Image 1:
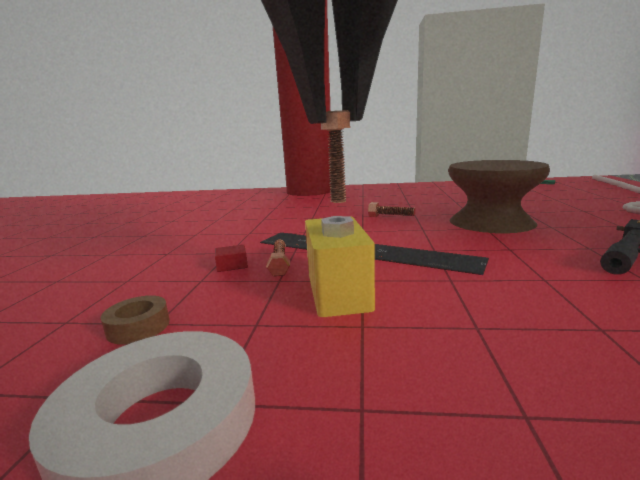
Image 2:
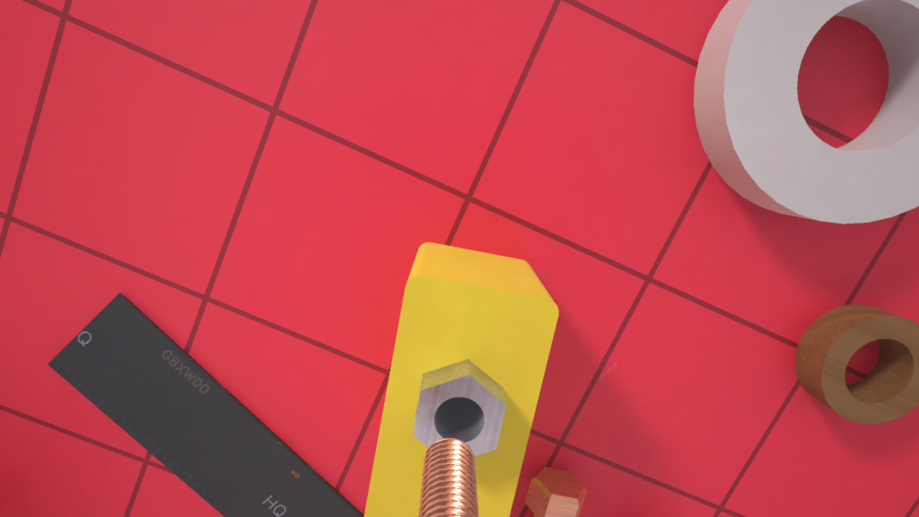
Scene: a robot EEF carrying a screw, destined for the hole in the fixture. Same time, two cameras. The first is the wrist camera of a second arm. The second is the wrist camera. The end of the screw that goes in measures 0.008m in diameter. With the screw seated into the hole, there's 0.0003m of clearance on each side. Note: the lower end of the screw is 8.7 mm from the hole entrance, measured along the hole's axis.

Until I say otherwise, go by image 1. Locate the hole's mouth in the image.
(337, 219)
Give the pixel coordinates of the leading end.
(338, 201)
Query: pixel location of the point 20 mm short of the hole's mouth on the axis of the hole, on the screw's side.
(335, 179)
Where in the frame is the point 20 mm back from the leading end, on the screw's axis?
(336, 159)
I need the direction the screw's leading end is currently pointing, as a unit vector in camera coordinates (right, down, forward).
[0.06, 0.95, 0.31]
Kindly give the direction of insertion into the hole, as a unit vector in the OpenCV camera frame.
[0.06, 0.95, 0.31]
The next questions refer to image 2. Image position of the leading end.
(449, 459)
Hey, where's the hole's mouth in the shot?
(459, 420)
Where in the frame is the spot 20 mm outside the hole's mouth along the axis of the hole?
(461, 497)
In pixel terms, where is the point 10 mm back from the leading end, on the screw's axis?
(448, 502)
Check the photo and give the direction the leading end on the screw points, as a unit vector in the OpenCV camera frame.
[-0.01, -0.20, 0.98]
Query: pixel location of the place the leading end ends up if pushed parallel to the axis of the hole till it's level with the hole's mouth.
(449, 429)
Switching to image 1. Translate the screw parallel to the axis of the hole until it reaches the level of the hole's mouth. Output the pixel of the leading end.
(339, 218)
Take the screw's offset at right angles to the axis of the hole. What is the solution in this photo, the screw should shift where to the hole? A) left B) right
A
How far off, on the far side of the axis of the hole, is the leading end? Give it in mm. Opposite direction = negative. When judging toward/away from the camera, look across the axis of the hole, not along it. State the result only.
2.3
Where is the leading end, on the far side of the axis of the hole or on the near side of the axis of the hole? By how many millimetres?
2.3 mm to the far side
